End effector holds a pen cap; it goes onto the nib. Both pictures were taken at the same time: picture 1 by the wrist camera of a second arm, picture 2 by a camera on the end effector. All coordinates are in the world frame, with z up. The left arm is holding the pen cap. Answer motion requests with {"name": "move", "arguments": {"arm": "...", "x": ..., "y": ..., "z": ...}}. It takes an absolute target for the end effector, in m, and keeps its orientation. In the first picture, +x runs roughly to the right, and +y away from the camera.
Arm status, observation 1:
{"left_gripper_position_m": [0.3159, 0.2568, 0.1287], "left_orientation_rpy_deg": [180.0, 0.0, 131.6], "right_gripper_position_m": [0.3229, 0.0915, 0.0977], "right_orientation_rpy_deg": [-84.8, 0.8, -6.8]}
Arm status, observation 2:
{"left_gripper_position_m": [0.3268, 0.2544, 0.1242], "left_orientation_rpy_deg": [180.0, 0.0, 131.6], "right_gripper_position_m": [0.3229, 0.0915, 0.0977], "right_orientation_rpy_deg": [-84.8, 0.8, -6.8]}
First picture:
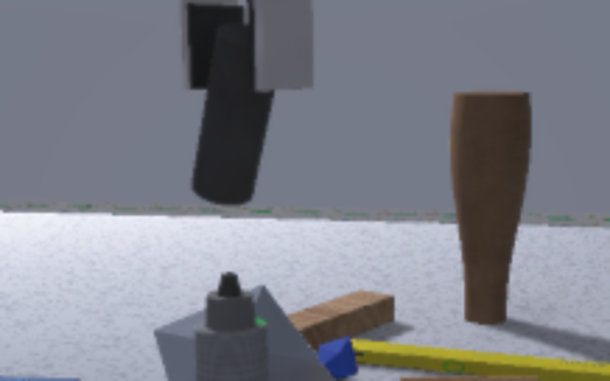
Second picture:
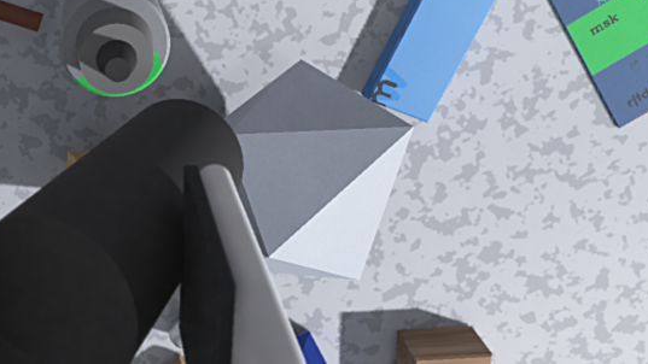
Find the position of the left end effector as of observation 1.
[0.3159, 0.2568, 0.1287]
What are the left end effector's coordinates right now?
[0.3268, 0.2544, 0.1242]
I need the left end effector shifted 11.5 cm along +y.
{"name": "move", "arguments": {"arm": "left", "x": 0.3268, "y": 0.3694, "z": 0.1242}}
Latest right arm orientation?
[-84.8, 0.8, -6.8]
